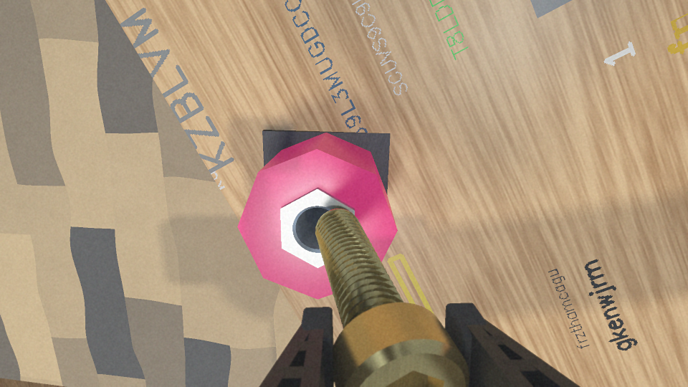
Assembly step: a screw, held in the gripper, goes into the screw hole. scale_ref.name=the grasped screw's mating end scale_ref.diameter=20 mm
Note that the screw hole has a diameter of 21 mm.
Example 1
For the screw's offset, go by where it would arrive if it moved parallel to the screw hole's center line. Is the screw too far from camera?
No
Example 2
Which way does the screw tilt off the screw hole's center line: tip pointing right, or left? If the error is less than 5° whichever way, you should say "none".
Left
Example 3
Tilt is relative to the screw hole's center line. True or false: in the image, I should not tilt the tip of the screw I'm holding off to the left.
True
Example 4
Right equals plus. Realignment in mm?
-9 mm
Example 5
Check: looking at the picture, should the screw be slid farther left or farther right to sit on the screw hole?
Farther left
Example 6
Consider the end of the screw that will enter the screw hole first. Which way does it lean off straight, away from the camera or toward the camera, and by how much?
Toward the camera, 2°
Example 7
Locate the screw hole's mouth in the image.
(317, 229)
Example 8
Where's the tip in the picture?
(337, 228)
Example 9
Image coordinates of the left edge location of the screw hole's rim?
(295, 225)
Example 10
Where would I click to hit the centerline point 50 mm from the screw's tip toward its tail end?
(365, 295)
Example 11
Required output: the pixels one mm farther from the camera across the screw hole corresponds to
2.0
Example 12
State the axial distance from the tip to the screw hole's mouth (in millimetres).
8 mm
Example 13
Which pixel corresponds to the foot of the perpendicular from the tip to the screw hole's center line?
(315, 236)
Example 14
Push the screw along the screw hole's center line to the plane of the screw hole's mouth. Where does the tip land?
(337, 221)
